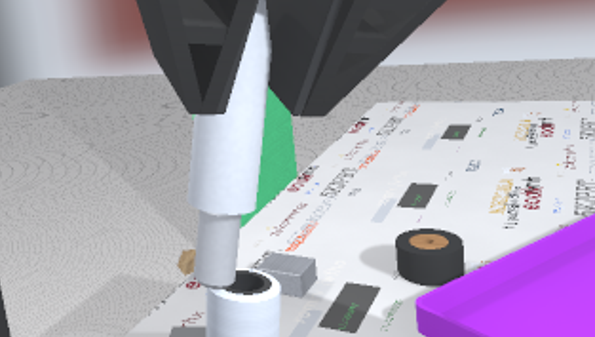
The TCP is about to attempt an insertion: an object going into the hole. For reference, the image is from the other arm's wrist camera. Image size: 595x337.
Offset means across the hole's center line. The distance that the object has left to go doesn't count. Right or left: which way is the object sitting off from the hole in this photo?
left

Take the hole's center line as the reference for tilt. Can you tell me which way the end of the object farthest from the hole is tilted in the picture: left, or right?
Right

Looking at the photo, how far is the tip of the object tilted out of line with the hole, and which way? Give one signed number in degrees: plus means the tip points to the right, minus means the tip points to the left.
-4°

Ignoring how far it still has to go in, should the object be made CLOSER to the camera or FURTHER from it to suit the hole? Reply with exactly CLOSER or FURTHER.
FURTHER

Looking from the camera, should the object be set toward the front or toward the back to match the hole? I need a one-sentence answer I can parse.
It should be set toward the back.
